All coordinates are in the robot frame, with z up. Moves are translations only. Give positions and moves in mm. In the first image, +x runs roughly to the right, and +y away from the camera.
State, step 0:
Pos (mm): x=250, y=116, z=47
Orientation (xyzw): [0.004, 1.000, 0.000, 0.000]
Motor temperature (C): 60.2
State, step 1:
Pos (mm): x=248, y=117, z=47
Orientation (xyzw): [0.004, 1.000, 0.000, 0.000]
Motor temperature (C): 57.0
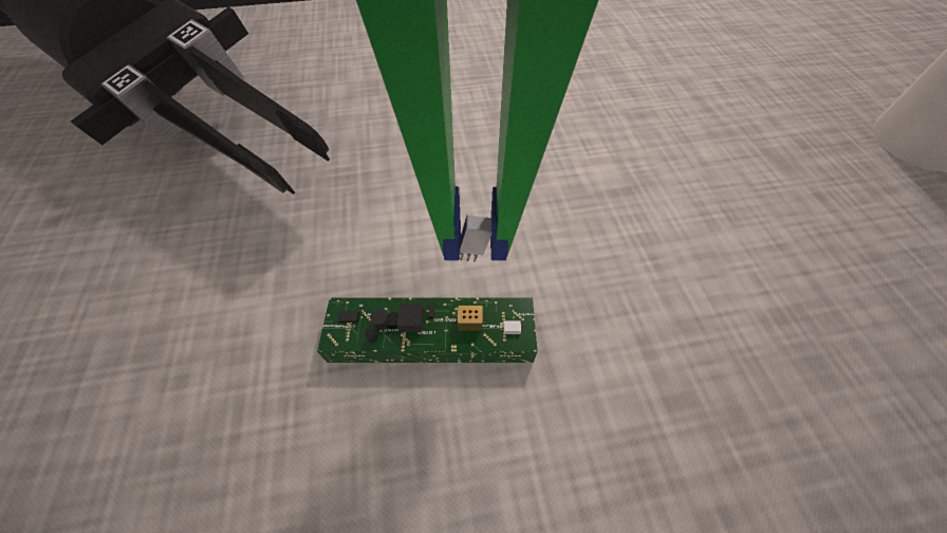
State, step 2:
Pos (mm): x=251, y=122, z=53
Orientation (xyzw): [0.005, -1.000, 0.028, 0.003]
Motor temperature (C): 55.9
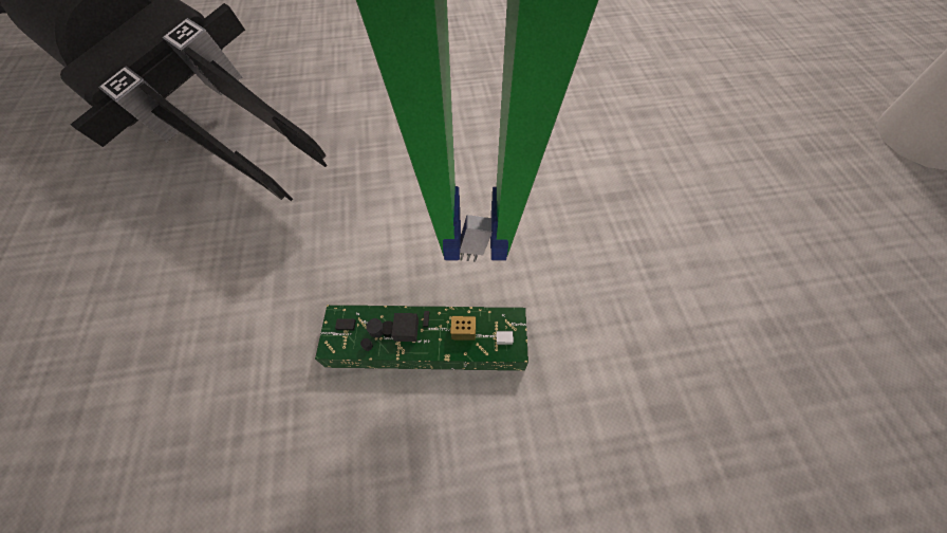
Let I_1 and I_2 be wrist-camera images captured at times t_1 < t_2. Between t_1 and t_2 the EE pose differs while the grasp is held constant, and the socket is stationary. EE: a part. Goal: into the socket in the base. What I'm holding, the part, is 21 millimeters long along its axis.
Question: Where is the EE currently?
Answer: x=251, y=122, z=53

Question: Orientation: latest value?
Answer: [0.005, -1.000, 0.028, 0.003]

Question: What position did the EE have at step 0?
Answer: x=250, y=116, z=47
